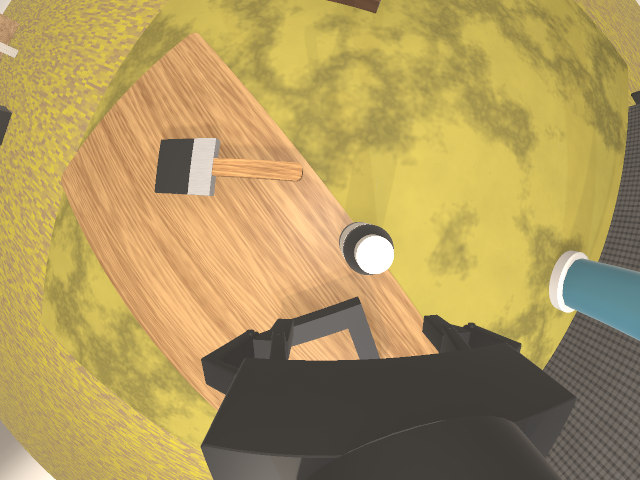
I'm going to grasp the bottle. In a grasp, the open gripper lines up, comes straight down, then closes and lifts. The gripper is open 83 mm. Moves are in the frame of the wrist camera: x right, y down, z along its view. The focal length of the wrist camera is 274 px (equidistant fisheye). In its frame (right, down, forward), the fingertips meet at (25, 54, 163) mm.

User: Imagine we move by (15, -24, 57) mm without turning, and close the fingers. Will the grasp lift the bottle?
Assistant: No.
